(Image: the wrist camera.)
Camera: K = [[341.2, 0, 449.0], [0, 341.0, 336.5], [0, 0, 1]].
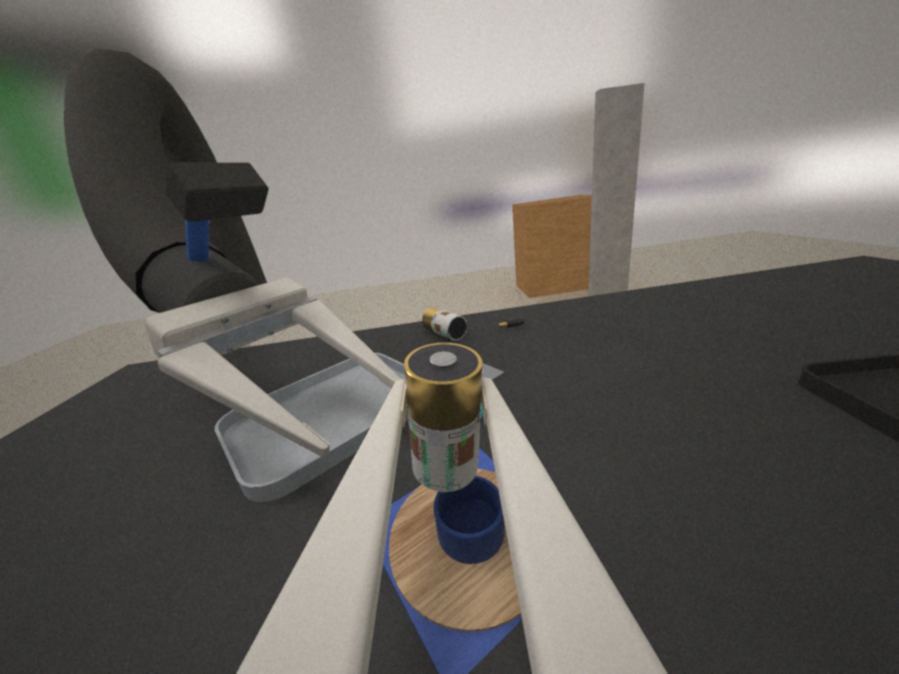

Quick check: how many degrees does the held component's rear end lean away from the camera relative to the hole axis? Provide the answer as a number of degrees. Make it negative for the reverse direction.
-1

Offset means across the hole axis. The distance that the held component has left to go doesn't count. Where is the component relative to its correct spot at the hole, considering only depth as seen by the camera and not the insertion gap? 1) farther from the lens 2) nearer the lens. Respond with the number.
1

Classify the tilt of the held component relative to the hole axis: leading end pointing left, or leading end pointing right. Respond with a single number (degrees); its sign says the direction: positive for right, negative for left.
-4

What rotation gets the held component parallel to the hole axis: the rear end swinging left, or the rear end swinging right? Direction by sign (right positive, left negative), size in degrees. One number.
-4
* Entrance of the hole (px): x=468, y=503
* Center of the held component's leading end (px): x=445, y=464
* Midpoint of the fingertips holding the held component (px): x=443, y=385
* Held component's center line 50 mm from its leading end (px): x=443, y=382
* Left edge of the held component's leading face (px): x=412, y=466
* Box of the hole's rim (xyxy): [437, 477, 500, 533]
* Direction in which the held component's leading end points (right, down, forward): [0.01, 0.89, 0.46]

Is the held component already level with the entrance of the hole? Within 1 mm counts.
No
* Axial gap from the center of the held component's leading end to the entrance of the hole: 27.1 mm
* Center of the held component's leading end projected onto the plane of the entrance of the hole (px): x=449, y=500
